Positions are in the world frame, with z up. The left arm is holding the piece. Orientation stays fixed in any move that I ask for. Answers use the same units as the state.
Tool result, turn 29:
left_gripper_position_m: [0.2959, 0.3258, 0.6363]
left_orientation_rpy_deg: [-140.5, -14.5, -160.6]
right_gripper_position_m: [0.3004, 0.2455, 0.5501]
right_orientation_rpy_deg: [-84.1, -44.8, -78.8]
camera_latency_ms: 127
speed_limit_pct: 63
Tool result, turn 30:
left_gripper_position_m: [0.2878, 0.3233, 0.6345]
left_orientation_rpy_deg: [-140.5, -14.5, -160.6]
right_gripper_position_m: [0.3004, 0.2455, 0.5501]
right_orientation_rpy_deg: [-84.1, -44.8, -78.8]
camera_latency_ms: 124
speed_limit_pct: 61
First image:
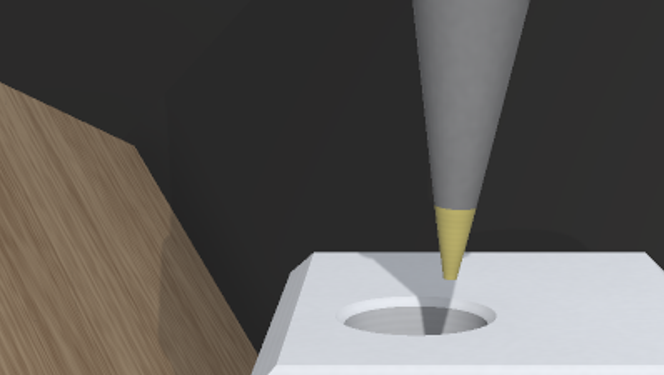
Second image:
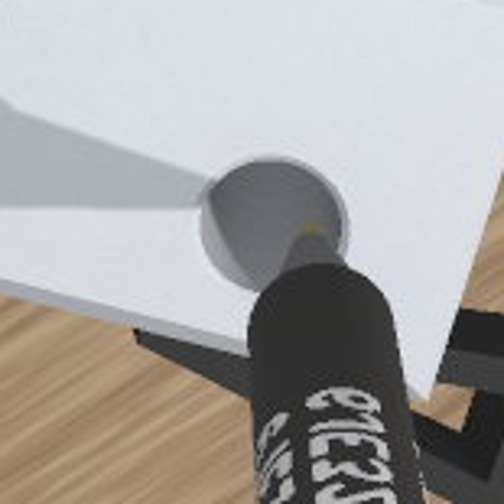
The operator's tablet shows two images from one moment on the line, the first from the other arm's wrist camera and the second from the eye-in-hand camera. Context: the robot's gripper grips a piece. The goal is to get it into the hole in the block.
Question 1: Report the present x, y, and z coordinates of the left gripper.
[0.2878, 0.3233, 0.6345]
